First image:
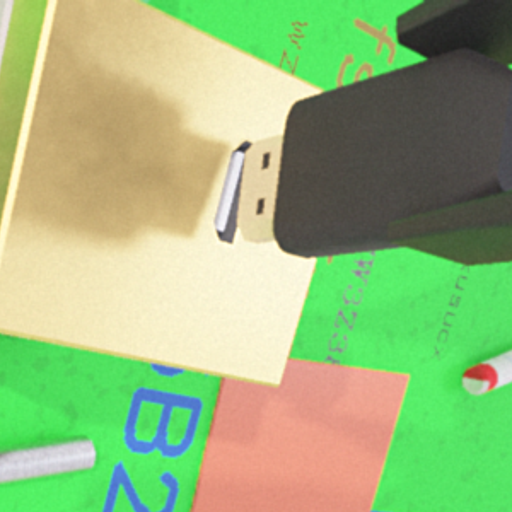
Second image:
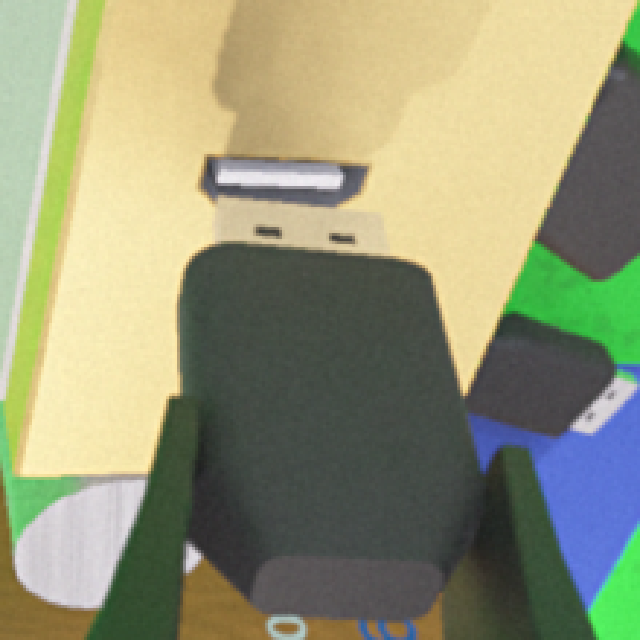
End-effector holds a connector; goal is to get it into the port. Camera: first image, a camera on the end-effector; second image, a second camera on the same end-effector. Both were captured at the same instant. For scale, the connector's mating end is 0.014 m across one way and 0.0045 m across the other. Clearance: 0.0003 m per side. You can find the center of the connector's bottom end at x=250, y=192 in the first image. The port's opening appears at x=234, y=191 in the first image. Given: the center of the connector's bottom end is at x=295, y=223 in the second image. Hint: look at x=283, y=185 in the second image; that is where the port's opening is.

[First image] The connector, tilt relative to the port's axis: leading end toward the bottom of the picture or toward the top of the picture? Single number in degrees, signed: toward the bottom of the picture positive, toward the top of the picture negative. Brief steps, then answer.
Leading end at x=250, y=192
30 mm back along its center line: x=453, y=149
If it were straight, that would be at x=441, y=193
The difference has a component of 45.5 px toward the top of the picture
At about 9.45 px/mm, that's 45.5 / 9.45 = 4.8 mm
Its rear end leans asin(4.8 / 30) = 9° that way, so its leading end points toward the bottom of the picture
So: 9
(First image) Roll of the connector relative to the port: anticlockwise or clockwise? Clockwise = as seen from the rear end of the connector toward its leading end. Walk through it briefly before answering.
Across its leading end, its midline runs from x=244, y=241 to x=256, y=141
Matched to the port, that would run from x=243, y=241 to x=258, y=142
So it's rolled about 3° anticlockwise
So: anticlockwise
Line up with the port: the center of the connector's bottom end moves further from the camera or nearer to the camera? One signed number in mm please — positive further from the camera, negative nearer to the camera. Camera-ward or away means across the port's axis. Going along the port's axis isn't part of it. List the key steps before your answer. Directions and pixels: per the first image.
The first image: leading end at x=250, y=192, port at x=234, y=191
The second image: leading end at x=295, y=223, port at x=283, y=185
Let g be the gap along the axis, d the offset away from the first image's camera, and s the offset downward in the first image
s ≈ 0.0 mm
In the first image it looks 2.3 mm out along the axis: 0.69 g + 0.72 d = 2.3
In the second image it looks 3.4 mm out along the axis: 0.67 g - 0.71 d + 0.22 s = 3.4
Solving: g = 4.2 mm, d = -0.8 mm
So: 0.8
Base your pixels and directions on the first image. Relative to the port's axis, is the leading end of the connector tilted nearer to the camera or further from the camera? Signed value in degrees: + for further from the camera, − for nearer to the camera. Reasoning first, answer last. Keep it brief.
If it were straight, the connector would be seen about 45° from end-on
It's seen about 48° from end-on
Its rear end leans 48 - 45 = 3° further from the camera, so its leading end points nearer to the camera
So: -3
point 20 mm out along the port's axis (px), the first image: x=344, y=192
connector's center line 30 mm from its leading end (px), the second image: x=334, y=500
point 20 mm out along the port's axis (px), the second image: x=347, y=348
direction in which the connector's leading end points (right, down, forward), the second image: [-0.09, -0.60, 0.80]
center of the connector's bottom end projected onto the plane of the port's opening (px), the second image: x=283, y=192
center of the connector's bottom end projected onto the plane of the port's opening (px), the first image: x=230, y=191
